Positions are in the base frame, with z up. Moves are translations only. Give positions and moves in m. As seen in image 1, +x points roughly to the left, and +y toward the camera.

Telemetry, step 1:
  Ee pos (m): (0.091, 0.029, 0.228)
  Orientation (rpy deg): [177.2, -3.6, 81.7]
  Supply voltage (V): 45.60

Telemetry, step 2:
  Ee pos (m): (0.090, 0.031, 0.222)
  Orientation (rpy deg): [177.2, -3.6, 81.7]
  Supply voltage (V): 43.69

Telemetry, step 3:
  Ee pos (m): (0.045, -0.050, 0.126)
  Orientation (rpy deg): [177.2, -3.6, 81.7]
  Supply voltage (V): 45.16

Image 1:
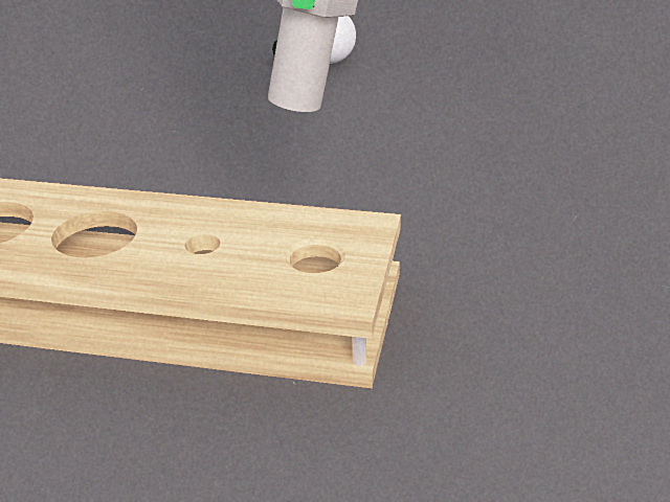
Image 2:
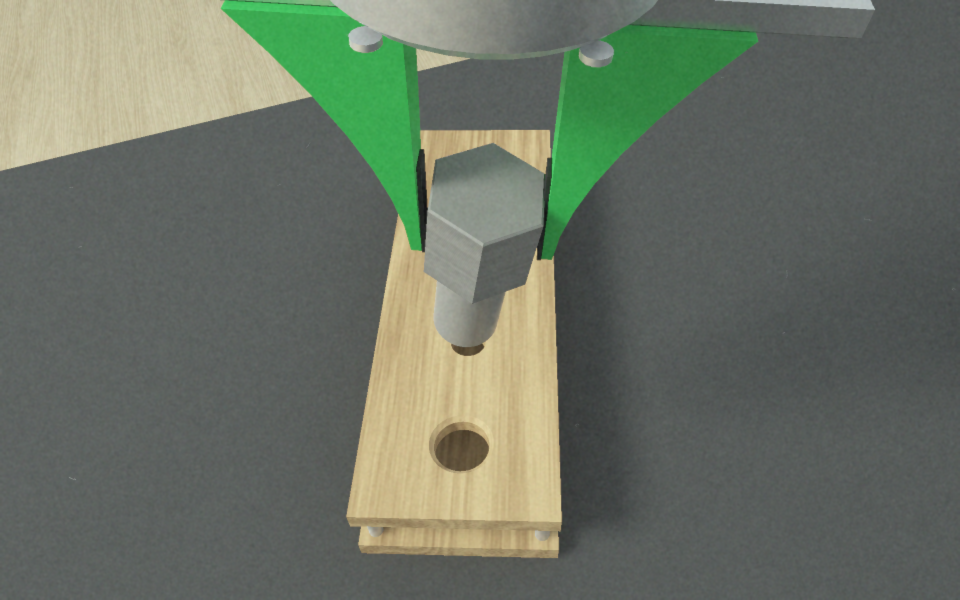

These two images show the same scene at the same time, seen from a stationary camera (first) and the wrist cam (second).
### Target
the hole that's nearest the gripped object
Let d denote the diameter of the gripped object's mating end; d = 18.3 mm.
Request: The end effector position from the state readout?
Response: (0.045, -0.050, 0.126)
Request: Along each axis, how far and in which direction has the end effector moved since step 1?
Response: (-0.046, -0.079, -0.102)
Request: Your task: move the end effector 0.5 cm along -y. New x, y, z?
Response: (0.045, -0.055, 0.126)
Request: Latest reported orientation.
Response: [177.2, -3.6, 81.7]
